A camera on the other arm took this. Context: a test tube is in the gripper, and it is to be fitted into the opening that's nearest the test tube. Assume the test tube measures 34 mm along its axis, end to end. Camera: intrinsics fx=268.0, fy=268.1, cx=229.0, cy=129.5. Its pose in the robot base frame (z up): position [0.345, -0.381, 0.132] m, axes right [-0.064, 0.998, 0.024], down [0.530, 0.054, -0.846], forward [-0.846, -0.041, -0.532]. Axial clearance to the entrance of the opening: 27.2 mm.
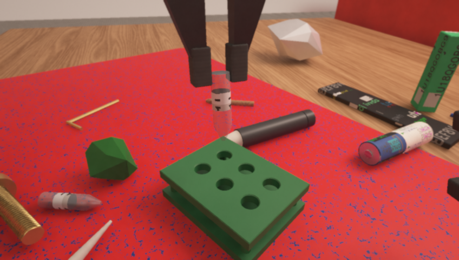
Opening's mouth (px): (224, 183)
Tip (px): (223, 139)
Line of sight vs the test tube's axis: 64°
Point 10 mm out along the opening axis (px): (224, 169)
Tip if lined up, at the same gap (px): (225, 143)
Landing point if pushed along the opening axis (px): (223, 179)

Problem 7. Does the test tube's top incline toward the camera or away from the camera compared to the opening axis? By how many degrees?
Away, 8°

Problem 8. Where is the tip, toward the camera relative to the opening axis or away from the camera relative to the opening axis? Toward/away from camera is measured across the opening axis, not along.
Away

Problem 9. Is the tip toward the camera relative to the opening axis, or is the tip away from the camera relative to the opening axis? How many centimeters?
Away, 0.31 cm

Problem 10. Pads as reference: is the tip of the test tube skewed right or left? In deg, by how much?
0°

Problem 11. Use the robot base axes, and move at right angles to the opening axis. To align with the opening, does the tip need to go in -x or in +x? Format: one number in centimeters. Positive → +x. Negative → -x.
+0.31

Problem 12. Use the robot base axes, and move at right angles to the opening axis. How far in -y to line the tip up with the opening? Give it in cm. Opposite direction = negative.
-0.10

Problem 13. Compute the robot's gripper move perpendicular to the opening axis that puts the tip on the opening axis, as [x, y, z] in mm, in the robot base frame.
[3.1, 1.0, 0.0]

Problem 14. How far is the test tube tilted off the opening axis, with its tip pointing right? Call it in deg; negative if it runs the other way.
+4
